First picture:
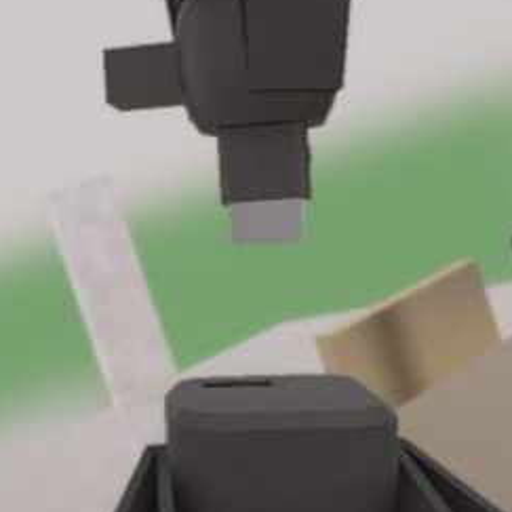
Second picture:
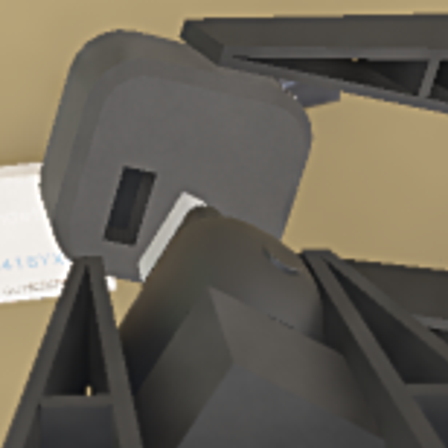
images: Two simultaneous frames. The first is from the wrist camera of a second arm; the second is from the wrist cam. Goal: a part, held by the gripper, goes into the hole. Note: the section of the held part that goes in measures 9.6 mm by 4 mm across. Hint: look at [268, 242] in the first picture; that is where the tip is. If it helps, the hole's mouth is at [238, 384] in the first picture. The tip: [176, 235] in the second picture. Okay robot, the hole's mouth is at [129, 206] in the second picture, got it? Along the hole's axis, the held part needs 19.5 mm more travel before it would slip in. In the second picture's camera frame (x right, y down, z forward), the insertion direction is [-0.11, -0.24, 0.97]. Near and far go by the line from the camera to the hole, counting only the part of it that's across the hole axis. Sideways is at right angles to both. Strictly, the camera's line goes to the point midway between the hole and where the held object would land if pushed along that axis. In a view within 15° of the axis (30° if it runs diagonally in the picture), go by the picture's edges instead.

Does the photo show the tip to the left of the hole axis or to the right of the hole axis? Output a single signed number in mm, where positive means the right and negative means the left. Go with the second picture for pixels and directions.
3.2
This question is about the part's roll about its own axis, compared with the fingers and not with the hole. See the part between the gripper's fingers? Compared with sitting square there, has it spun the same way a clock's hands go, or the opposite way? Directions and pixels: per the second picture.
It has spun the same way as a clock's hands, by 31°.
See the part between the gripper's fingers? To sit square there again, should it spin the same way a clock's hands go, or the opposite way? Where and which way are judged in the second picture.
It should spin the opposite way to a clock's hands, by 31°.
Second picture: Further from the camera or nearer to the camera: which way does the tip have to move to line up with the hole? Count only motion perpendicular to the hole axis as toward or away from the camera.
Further
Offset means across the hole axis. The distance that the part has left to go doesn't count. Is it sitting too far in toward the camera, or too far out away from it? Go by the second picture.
Too far in toward the camera
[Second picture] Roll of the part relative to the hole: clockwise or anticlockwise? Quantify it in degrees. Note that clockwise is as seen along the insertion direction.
Clockwise, 14 degrees
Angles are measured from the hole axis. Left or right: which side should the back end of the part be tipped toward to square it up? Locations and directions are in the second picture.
Right
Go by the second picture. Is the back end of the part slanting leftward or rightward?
It slants leftward.
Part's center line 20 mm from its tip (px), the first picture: [259, 96]
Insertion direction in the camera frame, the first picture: [0.02, 1.00, 0.06]
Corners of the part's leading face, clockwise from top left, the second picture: [183, 192], [213, 208], [169, 276], [139, 261]
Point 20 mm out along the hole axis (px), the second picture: [163, 274]
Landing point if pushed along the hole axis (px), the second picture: [141, 173]
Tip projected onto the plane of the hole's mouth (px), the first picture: [270, 383]
